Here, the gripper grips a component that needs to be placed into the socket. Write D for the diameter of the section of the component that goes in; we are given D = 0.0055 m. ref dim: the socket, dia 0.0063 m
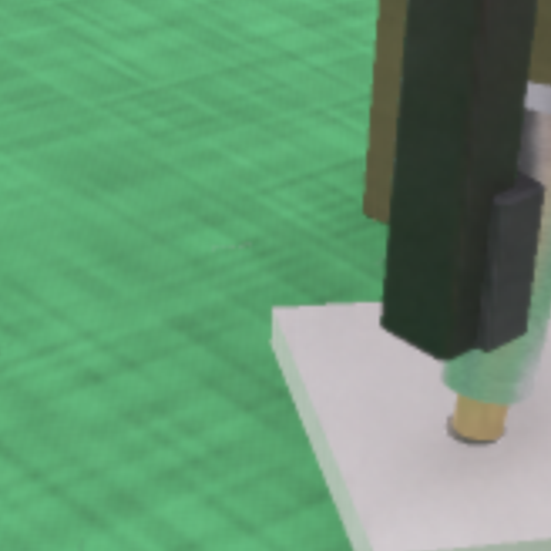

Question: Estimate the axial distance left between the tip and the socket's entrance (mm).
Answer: 2.1
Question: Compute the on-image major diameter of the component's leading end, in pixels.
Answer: 52
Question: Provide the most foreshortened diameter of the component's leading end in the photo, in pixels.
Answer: 22
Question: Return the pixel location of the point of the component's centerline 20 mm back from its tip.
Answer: (514,254)
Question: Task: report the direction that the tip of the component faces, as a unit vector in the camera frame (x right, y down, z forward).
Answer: [-0.21, 0.89, 0.41]
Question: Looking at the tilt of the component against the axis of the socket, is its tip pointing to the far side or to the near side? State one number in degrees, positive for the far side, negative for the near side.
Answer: -8
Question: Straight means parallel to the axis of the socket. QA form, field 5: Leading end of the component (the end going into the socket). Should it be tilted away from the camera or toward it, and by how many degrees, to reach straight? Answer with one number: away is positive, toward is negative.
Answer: 8°
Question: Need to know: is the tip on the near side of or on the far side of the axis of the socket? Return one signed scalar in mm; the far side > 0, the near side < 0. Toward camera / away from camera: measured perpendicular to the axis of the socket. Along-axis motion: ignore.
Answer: -3.4
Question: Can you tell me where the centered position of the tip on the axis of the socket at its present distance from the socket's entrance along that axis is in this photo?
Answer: (476,411)
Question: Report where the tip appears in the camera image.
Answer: (477,429)
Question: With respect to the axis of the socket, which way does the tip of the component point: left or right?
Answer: Left
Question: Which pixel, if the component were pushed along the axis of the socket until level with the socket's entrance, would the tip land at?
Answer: (475,445)
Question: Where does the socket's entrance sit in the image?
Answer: (474,427)
